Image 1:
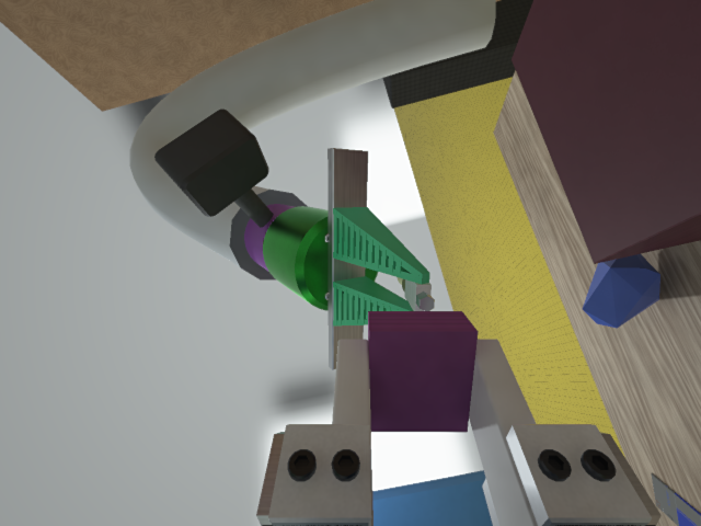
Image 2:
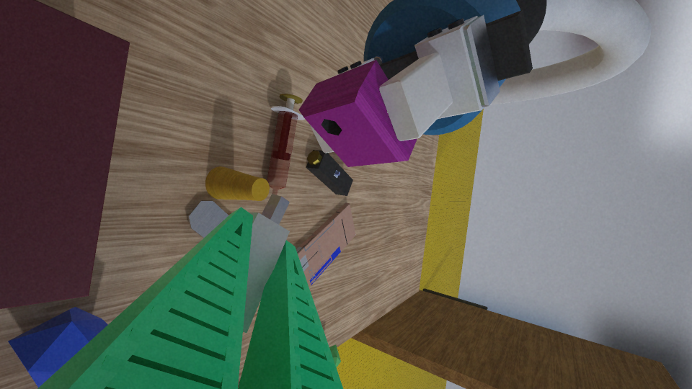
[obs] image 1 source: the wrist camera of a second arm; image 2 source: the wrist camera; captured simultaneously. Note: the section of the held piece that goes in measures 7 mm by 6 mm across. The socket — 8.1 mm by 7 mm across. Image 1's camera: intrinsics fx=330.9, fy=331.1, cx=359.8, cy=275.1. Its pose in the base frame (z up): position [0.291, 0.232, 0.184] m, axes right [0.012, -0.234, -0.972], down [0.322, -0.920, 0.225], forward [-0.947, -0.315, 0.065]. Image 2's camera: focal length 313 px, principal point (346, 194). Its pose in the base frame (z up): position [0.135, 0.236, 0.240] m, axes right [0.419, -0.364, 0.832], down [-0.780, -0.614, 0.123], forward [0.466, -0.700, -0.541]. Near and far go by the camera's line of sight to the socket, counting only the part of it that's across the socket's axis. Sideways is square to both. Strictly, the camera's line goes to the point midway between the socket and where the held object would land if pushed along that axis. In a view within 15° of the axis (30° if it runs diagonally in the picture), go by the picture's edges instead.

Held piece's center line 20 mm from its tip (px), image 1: (418, 292)
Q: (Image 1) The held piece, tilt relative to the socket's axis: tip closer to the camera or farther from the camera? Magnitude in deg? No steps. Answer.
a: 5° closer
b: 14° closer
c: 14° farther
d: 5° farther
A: a
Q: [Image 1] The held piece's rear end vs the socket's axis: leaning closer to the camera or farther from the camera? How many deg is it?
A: 5° farther
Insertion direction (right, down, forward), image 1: [0.00, 0.27, -0.96]
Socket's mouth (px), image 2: (331, 127)
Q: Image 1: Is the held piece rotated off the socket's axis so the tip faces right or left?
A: Right
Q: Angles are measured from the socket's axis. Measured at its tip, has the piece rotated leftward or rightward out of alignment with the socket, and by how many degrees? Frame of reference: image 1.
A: Rightward, 2°
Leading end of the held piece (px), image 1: (427, 304)
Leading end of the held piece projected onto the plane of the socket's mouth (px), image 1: (445, 337)
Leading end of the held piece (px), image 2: (280, 199)
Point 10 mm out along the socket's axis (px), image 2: (318, 149)
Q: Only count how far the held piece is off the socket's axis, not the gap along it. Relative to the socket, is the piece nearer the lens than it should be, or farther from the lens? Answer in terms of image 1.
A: Farther
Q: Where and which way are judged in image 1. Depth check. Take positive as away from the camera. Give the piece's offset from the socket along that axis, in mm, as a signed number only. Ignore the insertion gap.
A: +3.6
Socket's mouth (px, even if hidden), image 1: (425, 335)
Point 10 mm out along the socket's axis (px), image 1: (419, 322)
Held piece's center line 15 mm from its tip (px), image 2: (259, 242)
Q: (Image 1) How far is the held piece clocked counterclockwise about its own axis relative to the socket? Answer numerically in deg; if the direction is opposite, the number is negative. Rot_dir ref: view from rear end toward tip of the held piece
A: 1
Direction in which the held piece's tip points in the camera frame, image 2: [0.34, -0.86, 0.37]
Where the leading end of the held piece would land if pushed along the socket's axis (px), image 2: (320, 132)
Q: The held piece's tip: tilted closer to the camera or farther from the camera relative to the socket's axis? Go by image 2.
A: Closer
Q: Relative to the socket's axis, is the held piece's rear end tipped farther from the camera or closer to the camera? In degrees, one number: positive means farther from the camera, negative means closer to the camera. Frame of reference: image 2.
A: 3
